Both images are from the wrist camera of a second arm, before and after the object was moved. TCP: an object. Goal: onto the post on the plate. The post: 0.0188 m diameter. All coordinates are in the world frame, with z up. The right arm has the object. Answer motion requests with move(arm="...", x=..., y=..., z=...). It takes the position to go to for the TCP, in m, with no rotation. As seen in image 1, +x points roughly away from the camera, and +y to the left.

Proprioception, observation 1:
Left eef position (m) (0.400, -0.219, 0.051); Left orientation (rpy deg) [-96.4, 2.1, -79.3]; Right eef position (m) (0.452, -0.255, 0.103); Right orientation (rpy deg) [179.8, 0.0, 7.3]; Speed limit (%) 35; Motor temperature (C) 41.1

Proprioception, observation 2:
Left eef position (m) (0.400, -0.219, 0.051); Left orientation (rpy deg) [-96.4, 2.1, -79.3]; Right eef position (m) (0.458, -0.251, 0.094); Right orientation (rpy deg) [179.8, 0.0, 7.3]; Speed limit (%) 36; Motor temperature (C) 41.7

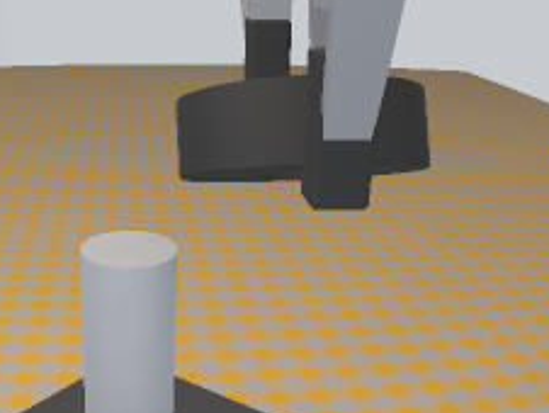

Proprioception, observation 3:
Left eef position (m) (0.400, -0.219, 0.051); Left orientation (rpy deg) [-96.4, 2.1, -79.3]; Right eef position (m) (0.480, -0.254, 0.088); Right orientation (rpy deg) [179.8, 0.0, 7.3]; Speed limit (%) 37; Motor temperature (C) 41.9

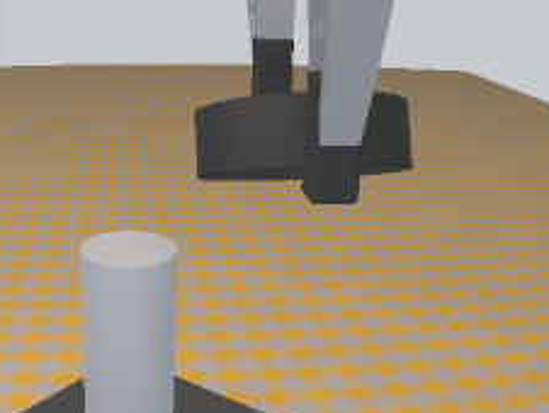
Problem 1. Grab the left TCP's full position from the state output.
(0.400, -0.219, 0.051)

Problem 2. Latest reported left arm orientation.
[-96.4, 2.1, -79.3]

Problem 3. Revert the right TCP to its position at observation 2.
move(arm="right", x=0.458, y=-0.251, z=0.094)
